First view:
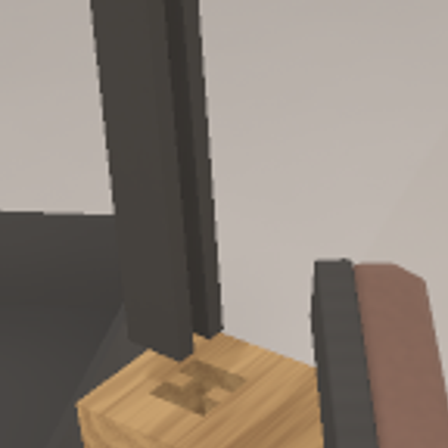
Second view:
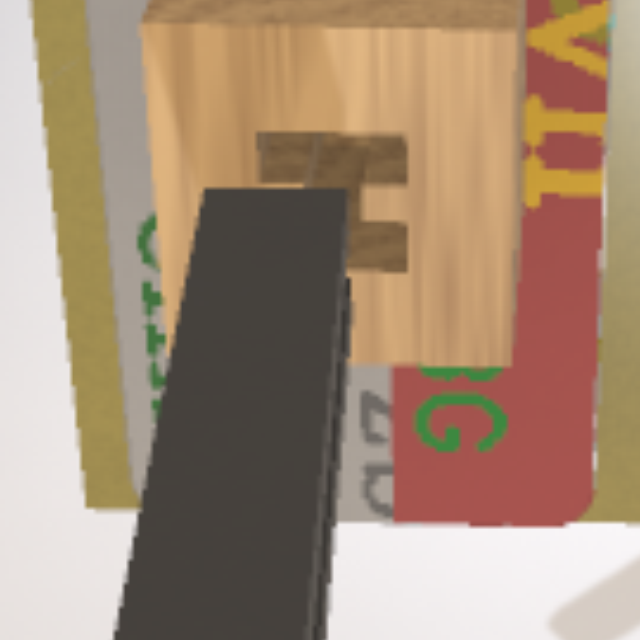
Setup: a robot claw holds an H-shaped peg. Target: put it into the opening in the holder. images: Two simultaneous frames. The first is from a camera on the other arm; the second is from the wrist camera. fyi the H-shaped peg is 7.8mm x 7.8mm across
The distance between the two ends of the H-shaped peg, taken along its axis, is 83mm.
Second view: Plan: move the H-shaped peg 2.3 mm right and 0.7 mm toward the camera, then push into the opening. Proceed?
Not yet. Tilt the H-shaped peg's rear end 3° left, pivoting on its tip. Then make that move, and push it straight in.
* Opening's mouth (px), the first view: (198,386)
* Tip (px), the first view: (176,337)
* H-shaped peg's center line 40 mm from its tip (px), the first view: (146,18)
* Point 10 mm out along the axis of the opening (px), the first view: (189,315)
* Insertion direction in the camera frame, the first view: [0.12, 0.86, 0.49]
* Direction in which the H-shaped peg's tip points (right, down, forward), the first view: [0.08, 0.85, 0.52]
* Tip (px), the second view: (279,252)
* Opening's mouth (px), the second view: (333,203)
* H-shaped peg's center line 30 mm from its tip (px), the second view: (239,543)
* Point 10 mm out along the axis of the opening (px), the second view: (316,282)
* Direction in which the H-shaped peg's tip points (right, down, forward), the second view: [0.00, -0.63, 0.78]
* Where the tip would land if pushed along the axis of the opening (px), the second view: (291,204)
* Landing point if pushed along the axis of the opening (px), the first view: (182,380)
